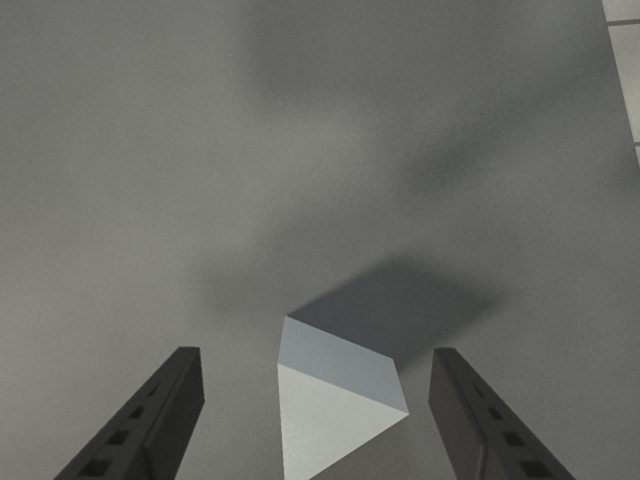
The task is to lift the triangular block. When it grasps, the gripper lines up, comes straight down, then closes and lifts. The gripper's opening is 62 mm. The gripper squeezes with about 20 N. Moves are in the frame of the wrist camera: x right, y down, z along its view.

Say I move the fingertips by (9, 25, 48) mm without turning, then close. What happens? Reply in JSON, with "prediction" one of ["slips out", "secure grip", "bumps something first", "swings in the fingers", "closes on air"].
{"prediction": "secure grip"}

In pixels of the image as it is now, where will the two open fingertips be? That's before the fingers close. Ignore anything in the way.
(261, 398) and (420, 399)

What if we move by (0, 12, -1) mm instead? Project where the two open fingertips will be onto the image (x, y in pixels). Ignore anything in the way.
(201, 419) and (431, 420)
